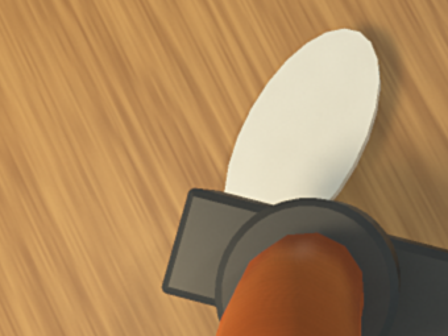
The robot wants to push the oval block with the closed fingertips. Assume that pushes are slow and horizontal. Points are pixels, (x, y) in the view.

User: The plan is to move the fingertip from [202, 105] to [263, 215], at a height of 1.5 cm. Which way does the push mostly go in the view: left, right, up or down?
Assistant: down

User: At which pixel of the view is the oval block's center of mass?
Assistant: [304, 137]

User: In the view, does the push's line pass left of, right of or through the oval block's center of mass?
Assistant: Left of it

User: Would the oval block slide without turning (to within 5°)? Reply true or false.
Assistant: false
